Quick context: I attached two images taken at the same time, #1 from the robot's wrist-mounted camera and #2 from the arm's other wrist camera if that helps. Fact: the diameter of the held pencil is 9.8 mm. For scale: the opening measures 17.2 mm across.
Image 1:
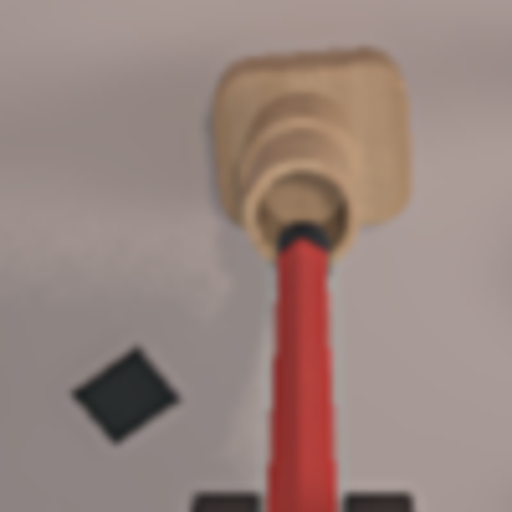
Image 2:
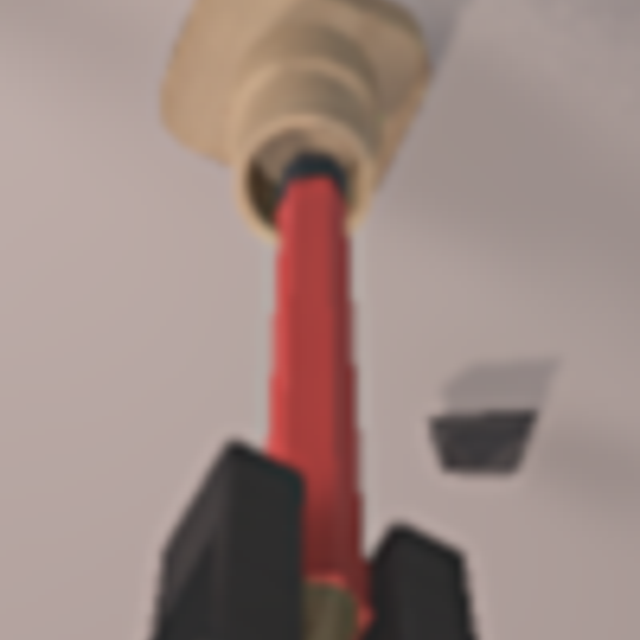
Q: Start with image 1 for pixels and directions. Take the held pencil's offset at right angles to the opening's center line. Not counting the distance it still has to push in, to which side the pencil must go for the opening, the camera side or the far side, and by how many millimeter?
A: To the camera side, 3.0 mm.

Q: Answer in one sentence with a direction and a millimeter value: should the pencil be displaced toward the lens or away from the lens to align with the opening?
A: It should be displaced 3.0 mm toward the lens.
